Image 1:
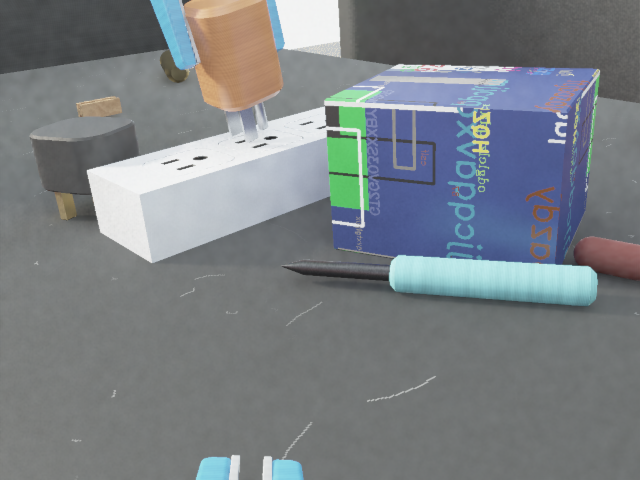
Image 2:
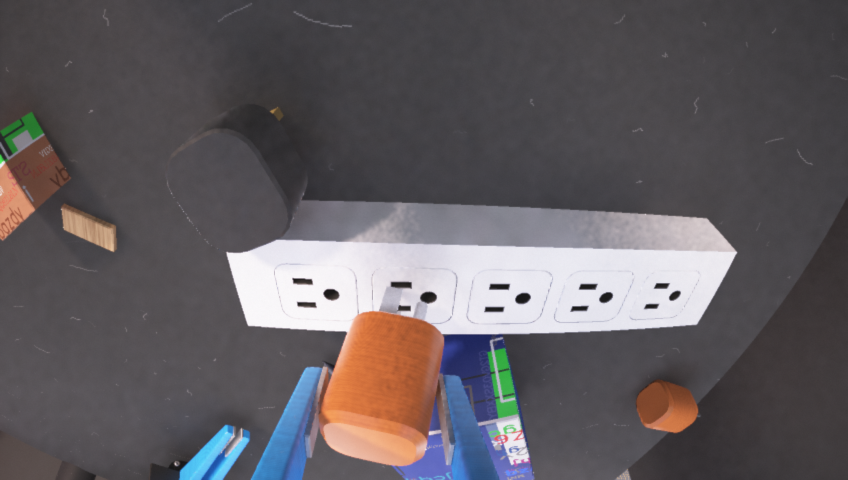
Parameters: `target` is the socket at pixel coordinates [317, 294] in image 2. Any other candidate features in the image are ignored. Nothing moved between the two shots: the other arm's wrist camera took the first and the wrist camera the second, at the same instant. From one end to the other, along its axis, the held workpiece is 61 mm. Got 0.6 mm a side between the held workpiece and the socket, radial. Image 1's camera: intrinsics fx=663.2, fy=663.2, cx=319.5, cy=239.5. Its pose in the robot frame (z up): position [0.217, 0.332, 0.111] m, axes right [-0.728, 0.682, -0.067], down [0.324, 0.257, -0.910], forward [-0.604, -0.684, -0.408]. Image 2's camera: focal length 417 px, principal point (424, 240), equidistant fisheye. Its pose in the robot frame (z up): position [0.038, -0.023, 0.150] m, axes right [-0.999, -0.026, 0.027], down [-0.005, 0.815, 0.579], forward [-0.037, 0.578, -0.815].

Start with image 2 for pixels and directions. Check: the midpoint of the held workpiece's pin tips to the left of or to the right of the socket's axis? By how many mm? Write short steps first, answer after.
Tip at (407, 302), socket at (317, 294)
Gap along the axis ≈ 4.1 mm
Pushed straight in, it lands at (407, 295)
Its miss has a component of 89.8 px to the right
Scale that way ≈ 2.52 px/mm
Offset = 89.8 / 2.52 = 35.6 mm
Final answer: 35.6 mm right
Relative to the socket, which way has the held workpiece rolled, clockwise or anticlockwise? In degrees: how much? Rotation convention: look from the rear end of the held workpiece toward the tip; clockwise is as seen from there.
3 degrees clockwise
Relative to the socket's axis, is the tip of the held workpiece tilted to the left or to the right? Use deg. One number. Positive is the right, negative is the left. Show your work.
Tip at (407, 302)
50 mm back along its center line: (377, 415)
If it were straight, that would be at (406, 414)
The difference has a component of 27.9 px to the left
At about 3.24 px/mm, that's 27.9 / 3.24 = 8.6 mm
Its rear end leans asin(8.6 / 50) = 10° that way, so its tip points to the right
Final answer: 10
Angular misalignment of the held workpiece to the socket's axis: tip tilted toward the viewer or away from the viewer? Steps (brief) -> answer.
If it were straight, the held workpiece would be seen about 44° from end-on
It's seen about 48° from end-on
Its rear end leans 48 - 44 = 4° away from the viewer, so its tip points toward the viewer
Final answer: toward
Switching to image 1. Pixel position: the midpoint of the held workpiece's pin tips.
(253, 133)
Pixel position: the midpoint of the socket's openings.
(188, 161)
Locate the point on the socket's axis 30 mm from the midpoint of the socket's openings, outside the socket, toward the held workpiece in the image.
(177, 91)
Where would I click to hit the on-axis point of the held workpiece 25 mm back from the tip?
(241, 81)
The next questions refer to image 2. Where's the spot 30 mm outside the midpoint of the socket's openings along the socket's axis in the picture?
(303, 352)
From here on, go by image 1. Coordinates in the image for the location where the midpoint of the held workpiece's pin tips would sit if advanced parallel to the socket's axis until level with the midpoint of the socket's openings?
(254, 141)
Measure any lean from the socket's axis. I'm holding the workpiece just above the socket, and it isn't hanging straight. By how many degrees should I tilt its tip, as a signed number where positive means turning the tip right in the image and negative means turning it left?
-7°
